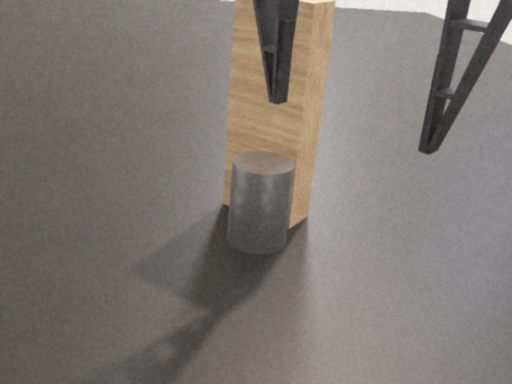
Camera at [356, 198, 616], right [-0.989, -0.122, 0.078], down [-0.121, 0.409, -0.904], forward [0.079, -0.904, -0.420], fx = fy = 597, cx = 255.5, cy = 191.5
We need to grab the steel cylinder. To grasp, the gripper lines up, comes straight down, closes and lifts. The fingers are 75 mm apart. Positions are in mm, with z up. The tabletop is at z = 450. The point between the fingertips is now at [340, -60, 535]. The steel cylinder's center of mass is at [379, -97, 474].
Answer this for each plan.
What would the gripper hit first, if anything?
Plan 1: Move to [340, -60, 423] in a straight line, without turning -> The steel cylinder
